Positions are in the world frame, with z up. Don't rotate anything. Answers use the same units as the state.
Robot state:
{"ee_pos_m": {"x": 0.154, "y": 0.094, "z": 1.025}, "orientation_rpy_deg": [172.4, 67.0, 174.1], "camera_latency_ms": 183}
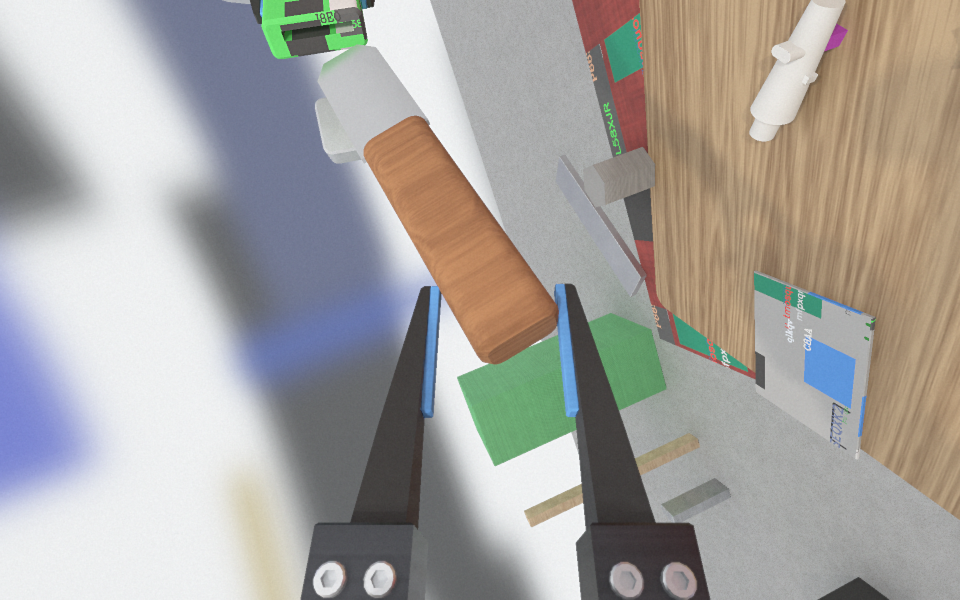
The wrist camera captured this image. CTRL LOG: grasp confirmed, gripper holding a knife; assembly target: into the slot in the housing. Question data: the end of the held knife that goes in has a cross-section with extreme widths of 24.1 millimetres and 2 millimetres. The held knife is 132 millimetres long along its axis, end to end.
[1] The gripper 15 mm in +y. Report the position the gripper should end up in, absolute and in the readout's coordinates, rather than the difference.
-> {"x": 0.154, "y": 0.109, "z": 1.025}
